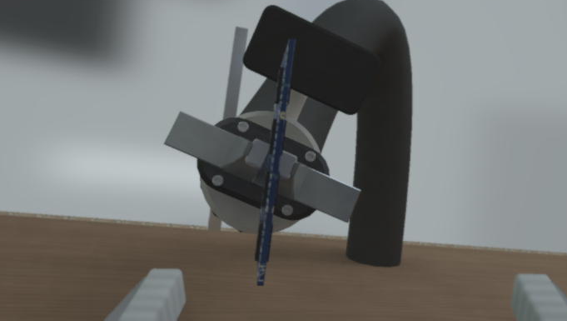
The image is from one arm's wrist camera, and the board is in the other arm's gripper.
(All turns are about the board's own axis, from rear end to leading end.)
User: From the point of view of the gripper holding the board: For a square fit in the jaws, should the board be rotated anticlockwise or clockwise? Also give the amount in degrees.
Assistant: 17 degrees anticlockwise
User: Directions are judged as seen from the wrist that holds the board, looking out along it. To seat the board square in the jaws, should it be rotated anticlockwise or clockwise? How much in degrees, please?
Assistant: 17 degrees anticlockwise
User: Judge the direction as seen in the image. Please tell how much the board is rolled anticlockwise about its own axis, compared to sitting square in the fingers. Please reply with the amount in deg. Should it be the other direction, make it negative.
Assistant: 17
